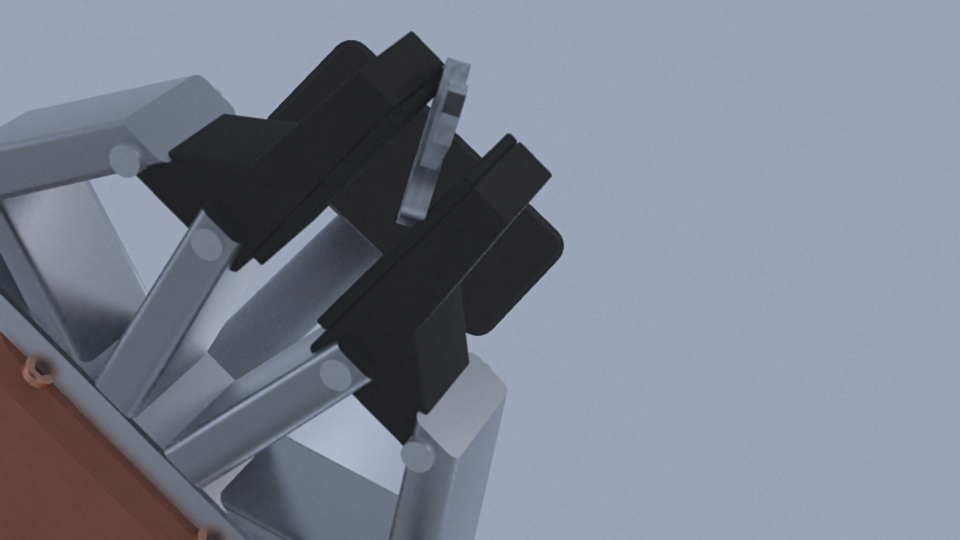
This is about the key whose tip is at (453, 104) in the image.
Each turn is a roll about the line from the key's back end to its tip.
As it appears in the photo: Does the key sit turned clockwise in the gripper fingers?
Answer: no

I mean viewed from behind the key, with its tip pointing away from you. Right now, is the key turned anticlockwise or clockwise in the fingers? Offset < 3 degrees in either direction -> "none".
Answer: clockwise

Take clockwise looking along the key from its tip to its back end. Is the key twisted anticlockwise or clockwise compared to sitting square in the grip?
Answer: anticlockwise

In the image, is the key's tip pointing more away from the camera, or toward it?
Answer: toward
